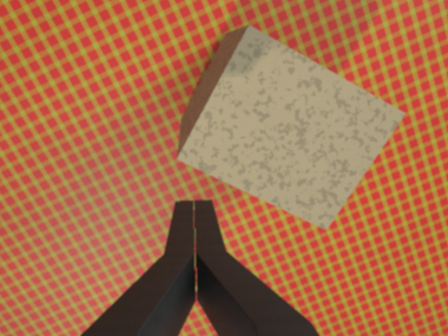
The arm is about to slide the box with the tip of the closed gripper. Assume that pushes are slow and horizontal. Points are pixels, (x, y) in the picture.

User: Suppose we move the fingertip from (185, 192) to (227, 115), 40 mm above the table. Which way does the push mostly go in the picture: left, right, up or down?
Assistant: up

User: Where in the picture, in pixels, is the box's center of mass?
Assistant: (268, 116)

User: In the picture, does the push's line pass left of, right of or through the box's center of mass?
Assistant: Left of it

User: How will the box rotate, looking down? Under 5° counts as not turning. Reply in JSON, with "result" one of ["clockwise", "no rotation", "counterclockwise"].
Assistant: {"result": "clockwise"}
